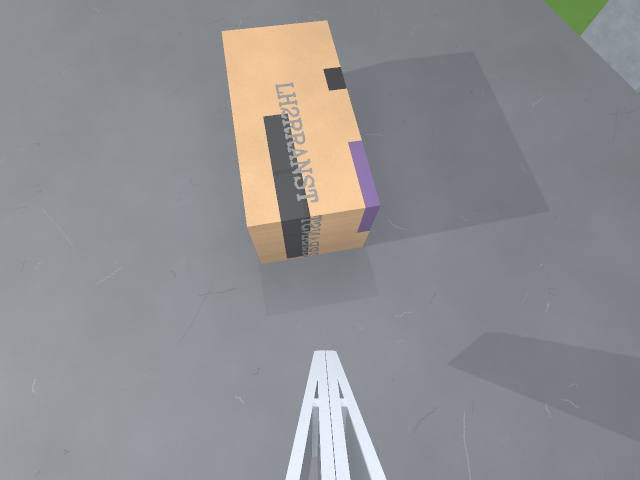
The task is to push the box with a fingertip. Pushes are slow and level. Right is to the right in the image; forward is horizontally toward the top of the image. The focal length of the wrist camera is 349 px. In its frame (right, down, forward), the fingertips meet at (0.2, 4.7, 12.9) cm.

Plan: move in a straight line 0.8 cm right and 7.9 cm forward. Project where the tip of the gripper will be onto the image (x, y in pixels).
(342, 182)

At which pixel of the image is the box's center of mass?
(294, 142)

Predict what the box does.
It slides, and turns counterclockwise by about 10° (seen from above).
